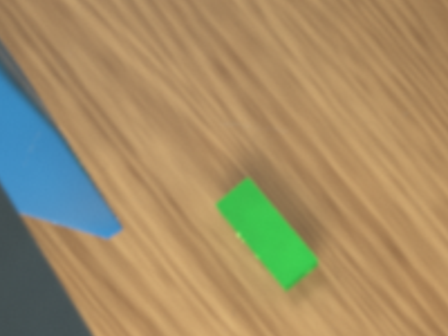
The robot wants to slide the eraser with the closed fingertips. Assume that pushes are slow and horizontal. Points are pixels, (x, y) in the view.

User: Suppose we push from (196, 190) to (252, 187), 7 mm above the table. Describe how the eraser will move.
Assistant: It slides, and turns clockwise by about 20° (seen from above).
